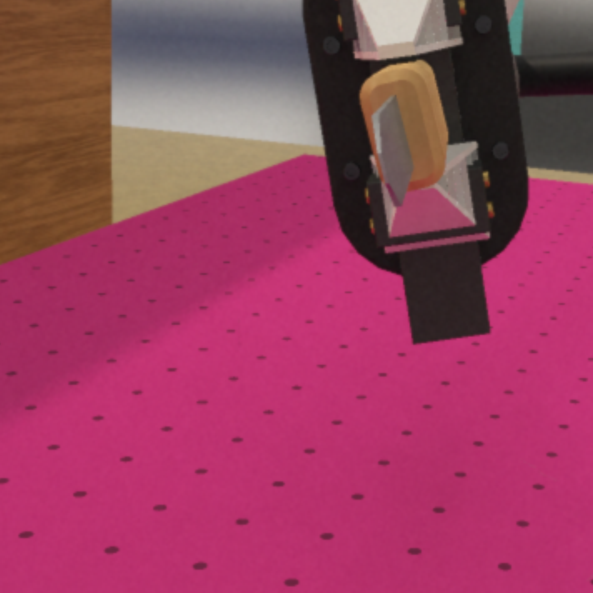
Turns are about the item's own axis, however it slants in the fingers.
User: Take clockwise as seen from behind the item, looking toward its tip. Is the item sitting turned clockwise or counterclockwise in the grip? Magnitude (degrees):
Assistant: 5.4° clockwise
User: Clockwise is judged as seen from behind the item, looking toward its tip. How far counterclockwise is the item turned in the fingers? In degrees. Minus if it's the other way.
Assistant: -5.4
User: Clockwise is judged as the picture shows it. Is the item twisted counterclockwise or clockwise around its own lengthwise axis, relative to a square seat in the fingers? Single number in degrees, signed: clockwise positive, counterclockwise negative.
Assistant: -5.4
